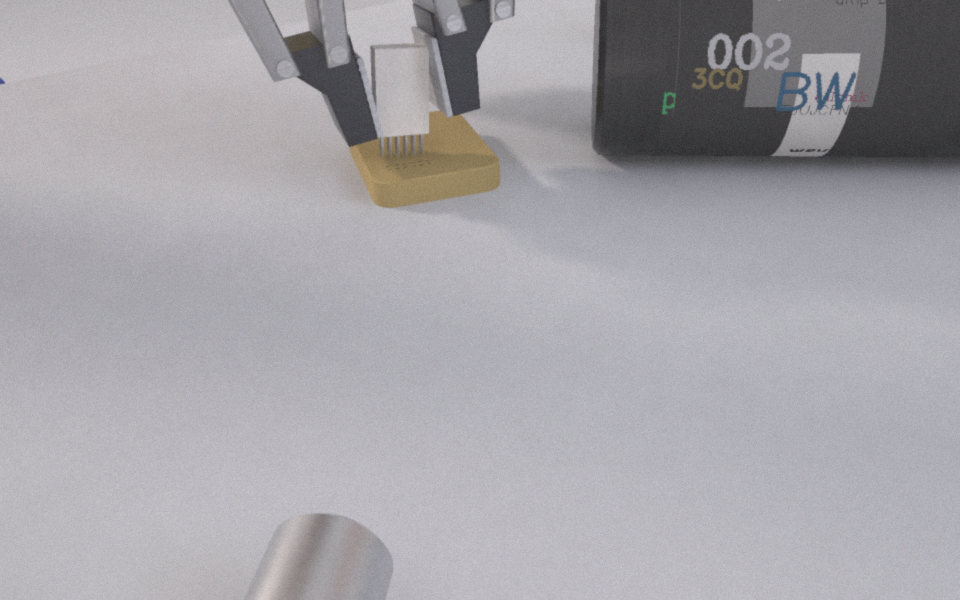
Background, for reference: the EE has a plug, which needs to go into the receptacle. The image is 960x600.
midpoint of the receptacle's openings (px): [408, 164]
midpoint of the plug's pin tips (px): [401, 154]
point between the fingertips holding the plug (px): [406, 117]
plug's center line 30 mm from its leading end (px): [399, 57]
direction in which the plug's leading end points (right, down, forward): [-0.03, 0.87, 0.50]
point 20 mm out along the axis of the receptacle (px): [402, 101]
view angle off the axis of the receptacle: 67 degrees
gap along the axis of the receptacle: 0.8 mm
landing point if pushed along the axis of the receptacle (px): [401, 156]
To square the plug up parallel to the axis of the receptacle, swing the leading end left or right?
right
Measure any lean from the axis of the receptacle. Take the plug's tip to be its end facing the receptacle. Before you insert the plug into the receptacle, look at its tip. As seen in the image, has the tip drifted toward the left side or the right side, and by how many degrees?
The left side, 4 degrees
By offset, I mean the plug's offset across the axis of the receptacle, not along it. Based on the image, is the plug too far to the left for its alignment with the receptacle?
Yes
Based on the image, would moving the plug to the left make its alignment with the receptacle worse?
Yes
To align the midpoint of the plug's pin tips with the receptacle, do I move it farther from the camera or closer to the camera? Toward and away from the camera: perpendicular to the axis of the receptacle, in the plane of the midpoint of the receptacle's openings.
closer
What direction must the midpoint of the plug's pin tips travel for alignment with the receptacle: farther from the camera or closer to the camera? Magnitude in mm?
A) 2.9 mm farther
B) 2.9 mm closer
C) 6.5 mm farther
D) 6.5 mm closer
D
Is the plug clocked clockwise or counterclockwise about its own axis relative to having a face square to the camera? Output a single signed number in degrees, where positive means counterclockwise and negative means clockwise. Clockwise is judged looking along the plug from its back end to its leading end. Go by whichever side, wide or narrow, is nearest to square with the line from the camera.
14
